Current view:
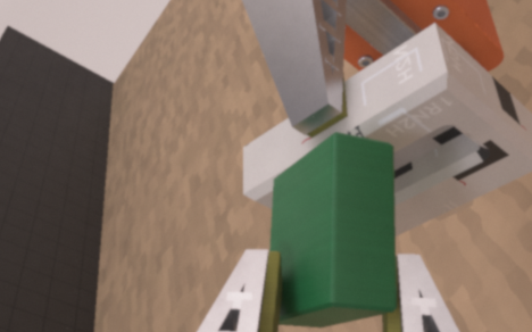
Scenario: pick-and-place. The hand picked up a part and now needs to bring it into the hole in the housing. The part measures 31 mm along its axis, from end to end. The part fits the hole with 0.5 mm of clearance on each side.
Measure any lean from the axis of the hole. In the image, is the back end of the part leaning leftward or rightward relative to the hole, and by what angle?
Leftward, 7°

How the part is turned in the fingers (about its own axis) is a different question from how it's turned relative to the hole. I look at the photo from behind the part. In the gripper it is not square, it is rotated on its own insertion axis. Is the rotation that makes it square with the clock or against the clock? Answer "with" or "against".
against

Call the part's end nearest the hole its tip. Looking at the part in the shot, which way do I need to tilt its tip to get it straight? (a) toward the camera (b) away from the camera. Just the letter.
b

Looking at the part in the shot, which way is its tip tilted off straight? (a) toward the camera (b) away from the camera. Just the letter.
a

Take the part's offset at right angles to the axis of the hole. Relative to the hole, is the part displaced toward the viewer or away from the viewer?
Toward the viewer

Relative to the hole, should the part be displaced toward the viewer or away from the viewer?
Away from the viewer

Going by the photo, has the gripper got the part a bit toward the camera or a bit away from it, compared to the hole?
A bit toward the camera, 18.2 mm.

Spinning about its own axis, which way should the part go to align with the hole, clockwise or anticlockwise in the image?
It should go clockwise.

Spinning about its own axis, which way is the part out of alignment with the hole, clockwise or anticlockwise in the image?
It's out anticlockwise.

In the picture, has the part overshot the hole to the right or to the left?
It has overshot to the left.

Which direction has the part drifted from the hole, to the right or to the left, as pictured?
It has drifted to the left.

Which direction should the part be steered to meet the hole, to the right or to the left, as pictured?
It should be steered to the right.
